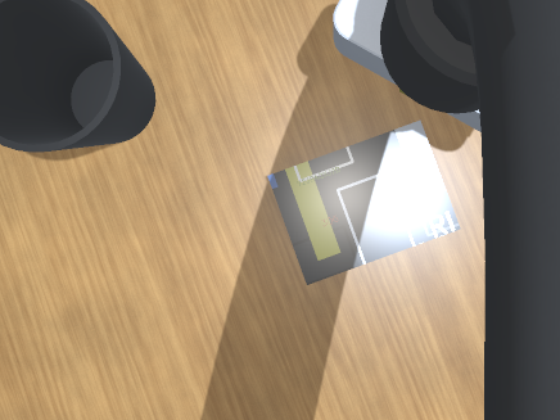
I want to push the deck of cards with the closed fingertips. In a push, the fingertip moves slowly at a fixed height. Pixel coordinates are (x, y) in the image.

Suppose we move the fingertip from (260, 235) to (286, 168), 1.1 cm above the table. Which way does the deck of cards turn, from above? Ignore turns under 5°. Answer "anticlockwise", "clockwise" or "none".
clockwise
